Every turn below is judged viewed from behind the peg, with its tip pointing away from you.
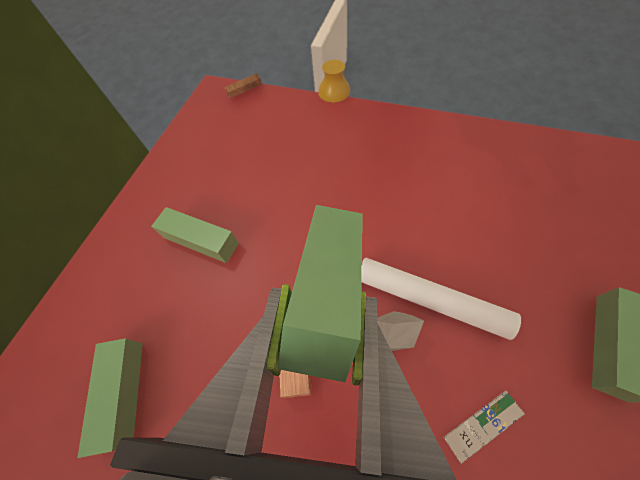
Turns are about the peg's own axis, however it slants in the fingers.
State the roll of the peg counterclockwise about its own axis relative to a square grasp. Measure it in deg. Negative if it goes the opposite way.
-7.8
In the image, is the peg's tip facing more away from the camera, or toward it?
away
